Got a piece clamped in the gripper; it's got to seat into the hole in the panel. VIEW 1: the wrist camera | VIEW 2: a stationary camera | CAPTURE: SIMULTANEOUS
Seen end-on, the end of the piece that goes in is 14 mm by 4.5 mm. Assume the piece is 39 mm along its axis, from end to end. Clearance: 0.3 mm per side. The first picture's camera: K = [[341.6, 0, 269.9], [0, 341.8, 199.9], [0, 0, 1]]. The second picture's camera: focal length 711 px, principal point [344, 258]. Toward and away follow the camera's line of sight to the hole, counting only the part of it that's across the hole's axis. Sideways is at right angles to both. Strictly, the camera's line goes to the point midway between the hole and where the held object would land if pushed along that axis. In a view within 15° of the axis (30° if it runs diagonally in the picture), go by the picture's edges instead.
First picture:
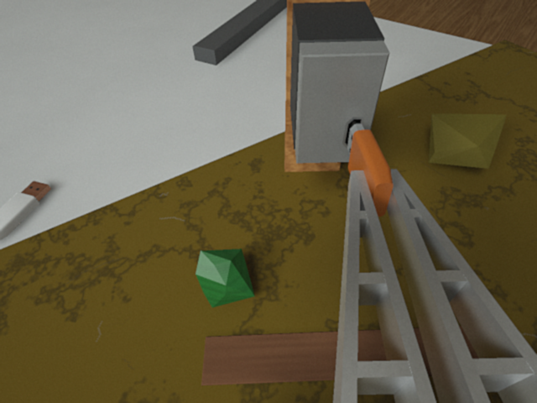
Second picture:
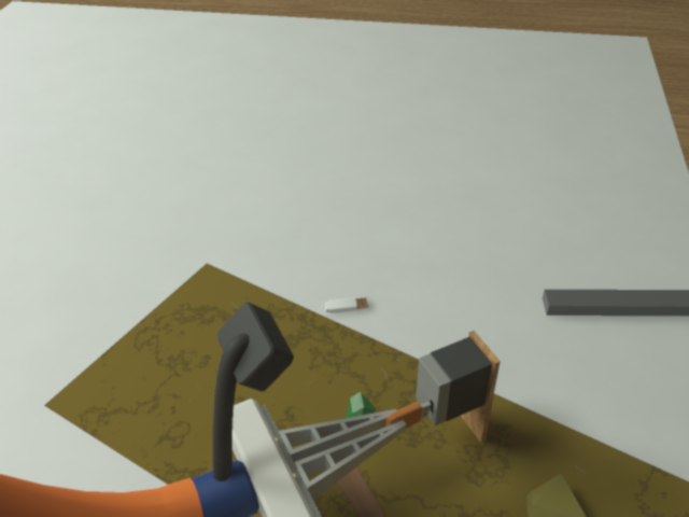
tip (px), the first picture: [353, 138]
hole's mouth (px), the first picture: [352, 133]
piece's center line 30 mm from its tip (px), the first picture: [373, 184]
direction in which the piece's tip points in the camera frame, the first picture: [-0.07, -0.69, 0.72]
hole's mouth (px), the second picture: [431, 406]
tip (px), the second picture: [428, 407]
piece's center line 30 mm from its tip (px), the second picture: [396, 421]
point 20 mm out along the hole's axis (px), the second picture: [410, 415]
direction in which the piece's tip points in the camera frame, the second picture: [0.87, -0.27, 0.41]
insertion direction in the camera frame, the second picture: [0.90, -0.31, 0.32]
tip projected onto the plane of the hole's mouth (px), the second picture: [431, 406]
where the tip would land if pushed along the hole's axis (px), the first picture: [352, 133]

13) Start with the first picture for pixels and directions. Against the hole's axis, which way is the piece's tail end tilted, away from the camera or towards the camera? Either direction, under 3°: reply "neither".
towards

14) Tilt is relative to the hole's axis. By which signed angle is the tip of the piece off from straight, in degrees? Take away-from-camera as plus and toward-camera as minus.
+4°

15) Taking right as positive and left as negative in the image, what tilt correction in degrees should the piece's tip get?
5°

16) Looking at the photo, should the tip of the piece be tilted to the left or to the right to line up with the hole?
To the right.
